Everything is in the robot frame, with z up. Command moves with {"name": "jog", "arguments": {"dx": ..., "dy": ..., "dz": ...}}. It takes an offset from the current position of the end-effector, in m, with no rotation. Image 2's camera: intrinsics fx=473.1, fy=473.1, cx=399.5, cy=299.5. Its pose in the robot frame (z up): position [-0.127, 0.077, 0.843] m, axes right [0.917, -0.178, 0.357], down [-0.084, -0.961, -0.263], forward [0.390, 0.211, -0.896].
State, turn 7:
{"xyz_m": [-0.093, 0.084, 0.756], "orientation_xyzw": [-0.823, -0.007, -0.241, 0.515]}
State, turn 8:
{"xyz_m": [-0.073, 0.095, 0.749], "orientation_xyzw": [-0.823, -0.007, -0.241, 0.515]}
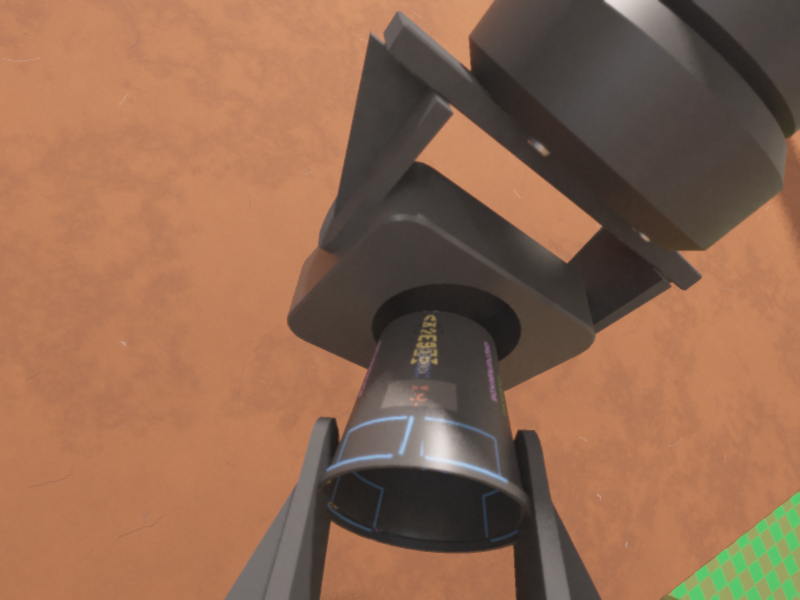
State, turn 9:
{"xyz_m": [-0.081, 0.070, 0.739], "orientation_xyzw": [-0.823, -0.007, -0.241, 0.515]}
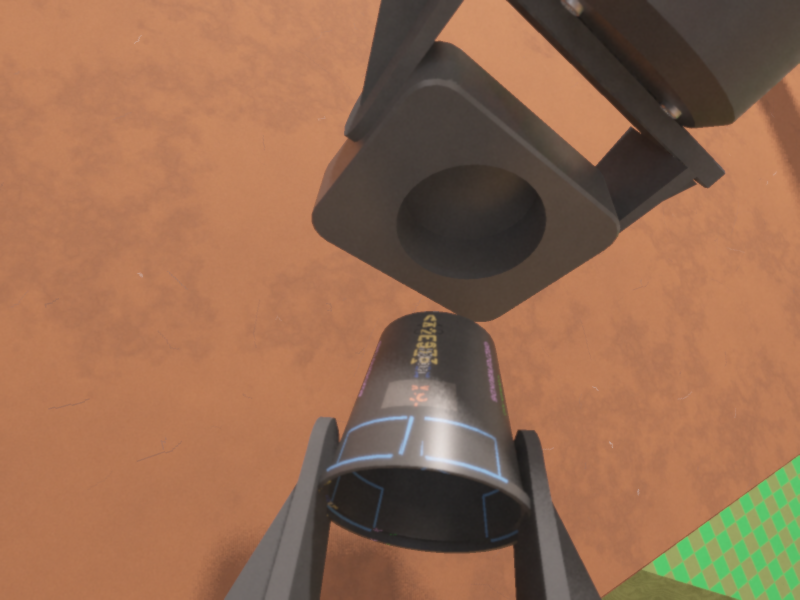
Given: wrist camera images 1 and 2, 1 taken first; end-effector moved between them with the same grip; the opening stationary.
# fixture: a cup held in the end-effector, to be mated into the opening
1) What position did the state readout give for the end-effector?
[-0.081, 0.070, 0.739]
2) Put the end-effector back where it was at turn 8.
{"name": "jog", "arguments": {"dx": 0.008, "dy": 0.025, "dz": 0.010}}
